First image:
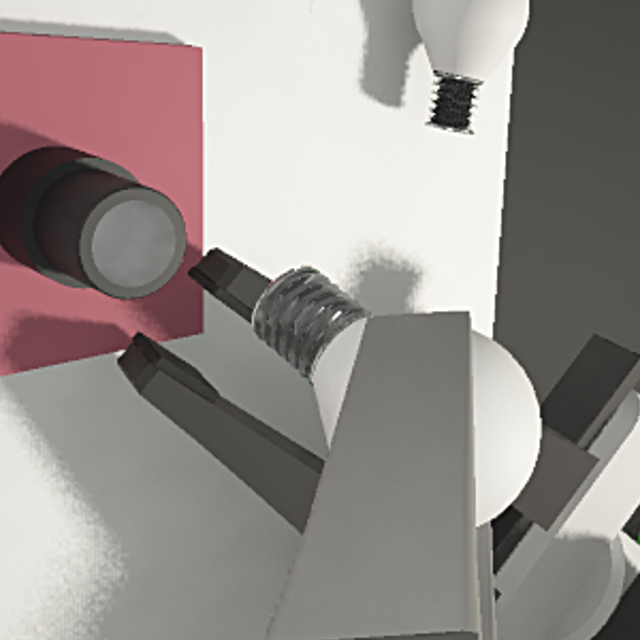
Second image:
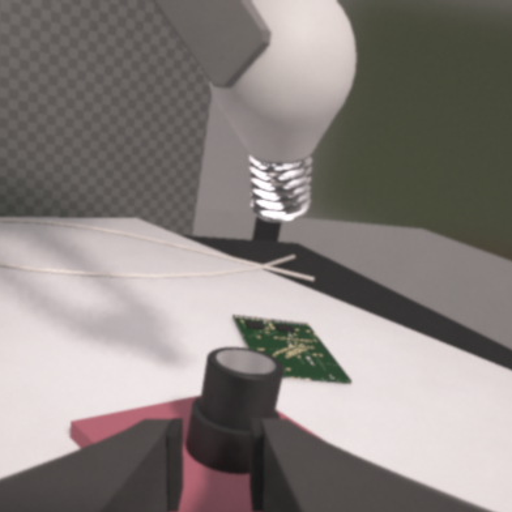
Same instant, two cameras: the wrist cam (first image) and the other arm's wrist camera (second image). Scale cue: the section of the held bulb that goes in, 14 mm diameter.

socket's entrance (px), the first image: (135, 244)
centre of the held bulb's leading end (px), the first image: (286, 301)
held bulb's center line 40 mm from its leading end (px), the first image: (478, 465)
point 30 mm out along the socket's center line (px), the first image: (240, 290)
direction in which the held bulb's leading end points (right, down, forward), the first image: [-0.75, -0.59, 0.31]
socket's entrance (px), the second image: (246, 361)
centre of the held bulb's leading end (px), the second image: (280, 209)
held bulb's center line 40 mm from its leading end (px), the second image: (280, 16)
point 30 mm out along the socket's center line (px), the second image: (267, 247)
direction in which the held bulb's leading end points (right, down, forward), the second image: [0.03, 0.75, 0.67]
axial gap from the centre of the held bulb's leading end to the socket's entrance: 39.3 mm
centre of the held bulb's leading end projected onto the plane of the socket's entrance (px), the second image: (251, 363)
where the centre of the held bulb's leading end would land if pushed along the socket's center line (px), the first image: (142, 239)

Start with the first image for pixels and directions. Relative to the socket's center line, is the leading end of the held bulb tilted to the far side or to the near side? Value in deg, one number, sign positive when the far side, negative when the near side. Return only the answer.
-15

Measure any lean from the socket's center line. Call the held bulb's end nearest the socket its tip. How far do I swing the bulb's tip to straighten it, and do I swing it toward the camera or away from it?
15°, away from the camera

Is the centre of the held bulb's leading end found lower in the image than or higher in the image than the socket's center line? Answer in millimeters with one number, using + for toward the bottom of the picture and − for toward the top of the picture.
-1.3

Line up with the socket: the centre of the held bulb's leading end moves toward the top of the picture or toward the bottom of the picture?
down

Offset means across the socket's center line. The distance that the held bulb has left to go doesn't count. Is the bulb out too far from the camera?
Yes

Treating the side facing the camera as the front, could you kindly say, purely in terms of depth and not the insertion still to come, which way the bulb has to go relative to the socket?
Toward the front

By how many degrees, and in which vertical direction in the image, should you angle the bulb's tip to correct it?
15° down

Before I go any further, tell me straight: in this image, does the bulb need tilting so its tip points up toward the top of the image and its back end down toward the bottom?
No

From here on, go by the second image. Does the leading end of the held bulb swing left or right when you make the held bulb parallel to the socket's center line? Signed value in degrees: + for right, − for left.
-10

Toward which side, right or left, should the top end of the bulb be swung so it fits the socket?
right
